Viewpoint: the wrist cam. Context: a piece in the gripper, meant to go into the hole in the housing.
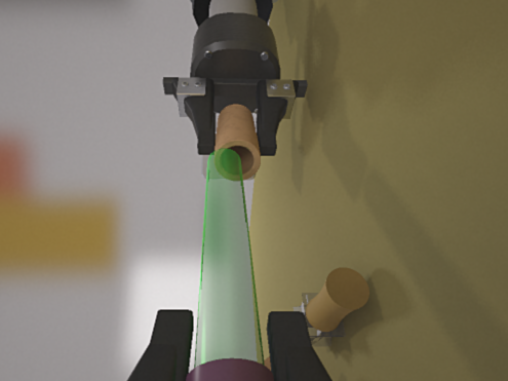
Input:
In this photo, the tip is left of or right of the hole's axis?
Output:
left
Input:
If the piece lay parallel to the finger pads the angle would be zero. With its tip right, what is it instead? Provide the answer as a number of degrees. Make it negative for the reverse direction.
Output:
-2
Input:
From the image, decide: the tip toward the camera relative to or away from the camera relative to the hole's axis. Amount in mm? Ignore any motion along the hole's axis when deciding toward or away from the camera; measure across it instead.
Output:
2.7 mm toward
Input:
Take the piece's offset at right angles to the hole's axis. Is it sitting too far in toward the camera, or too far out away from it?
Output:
Too far in toward the camera
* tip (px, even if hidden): (224, 162)
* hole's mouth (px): (237, 161)
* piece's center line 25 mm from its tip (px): (224, 190)
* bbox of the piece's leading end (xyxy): [209, 148, 239, 175]
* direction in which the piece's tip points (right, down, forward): [-0.03, -0.58, 0.81]
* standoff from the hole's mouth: 5.9 mm
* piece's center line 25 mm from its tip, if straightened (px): (223, 189)
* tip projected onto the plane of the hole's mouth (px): (224, 157)
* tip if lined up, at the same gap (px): (237, 167)
